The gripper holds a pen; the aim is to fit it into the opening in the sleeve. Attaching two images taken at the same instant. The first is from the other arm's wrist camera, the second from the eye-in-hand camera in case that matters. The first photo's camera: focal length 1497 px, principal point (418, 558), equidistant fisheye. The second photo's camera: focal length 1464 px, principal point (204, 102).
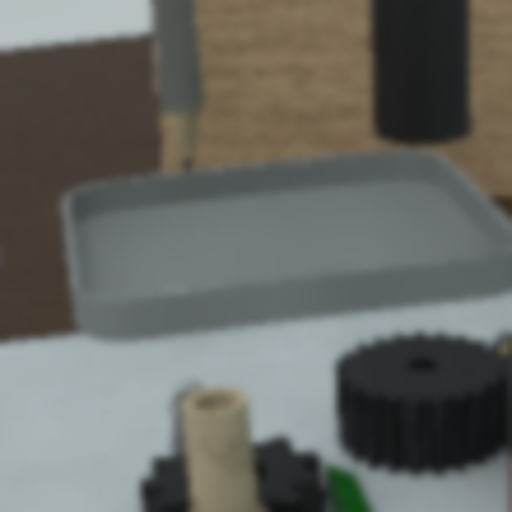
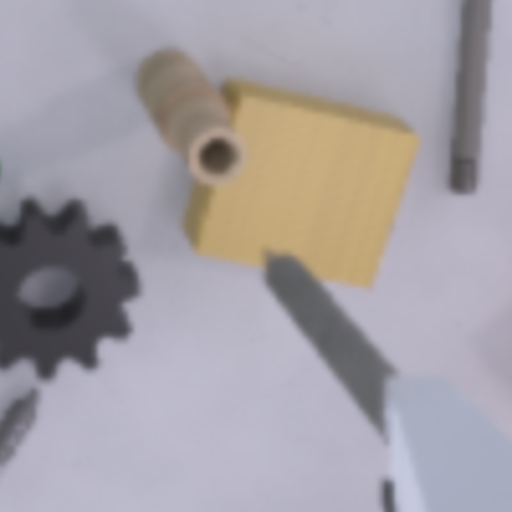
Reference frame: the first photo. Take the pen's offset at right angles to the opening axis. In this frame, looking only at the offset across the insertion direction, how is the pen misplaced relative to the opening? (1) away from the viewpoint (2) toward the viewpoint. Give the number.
1

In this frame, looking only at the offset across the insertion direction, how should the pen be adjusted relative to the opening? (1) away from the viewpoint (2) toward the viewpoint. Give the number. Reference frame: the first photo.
2
